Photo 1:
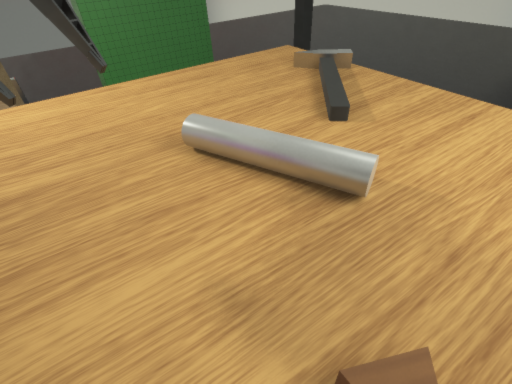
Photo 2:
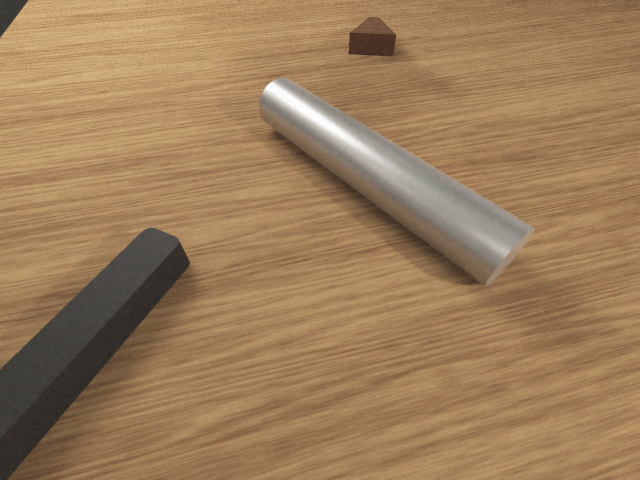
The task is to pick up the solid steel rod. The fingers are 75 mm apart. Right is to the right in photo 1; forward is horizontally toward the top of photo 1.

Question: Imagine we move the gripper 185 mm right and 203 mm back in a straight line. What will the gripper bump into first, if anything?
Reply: Nothing
